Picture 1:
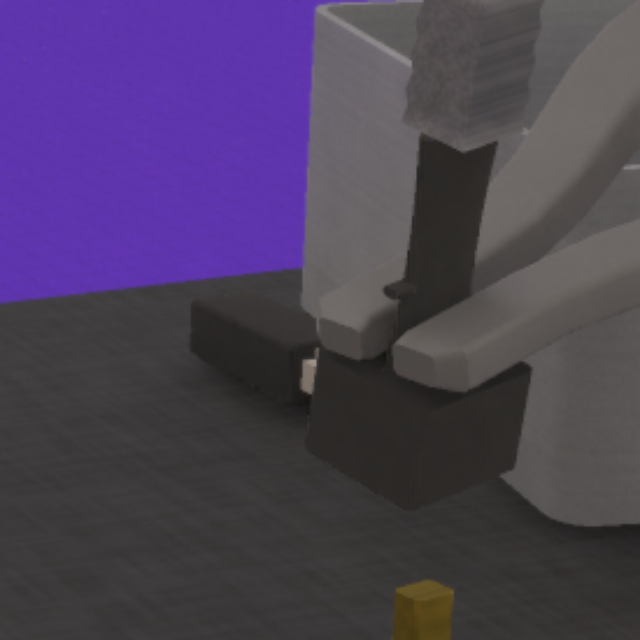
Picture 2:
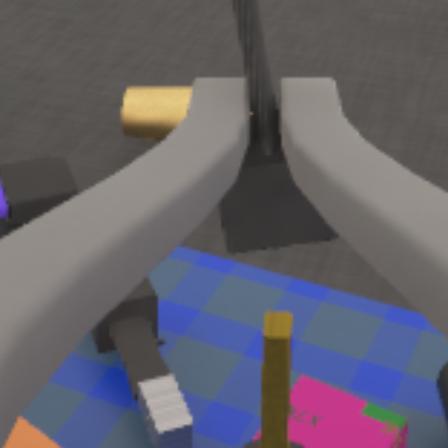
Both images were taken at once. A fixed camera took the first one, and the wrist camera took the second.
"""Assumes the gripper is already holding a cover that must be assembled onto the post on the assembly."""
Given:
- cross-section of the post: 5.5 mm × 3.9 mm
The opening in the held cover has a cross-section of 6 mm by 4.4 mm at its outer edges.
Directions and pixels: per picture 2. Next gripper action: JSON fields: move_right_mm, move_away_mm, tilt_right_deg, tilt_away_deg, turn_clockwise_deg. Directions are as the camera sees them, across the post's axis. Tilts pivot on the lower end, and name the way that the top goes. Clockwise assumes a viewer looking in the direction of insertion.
{"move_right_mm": -0.3, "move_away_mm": -3.2, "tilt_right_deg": 10, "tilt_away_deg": -4, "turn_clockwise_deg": 4}
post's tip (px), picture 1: (424, 590)
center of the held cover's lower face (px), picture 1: (409, 458)
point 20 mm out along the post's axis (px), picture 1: (434, 414)
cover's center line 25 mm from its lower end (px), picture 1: (442, 250)
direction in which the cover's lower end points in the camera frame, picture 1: [-0.02, 0.91, 0.42]
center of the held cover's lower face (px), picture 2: (282, 216)
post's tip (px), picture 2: (277, 324)
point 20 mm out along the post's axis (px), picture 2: (281, 201)
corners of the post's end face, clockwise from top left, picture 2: (265, 310), (292, 312), (290, 338), (262, 336)
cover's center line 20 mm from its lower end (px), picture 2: (259, 83)
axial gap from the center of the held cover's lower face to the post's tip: 16 mm
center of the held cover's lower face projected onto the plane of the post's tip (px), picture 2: (280, 309)
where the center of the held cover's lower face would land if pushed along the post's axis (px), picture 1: (401, 596)
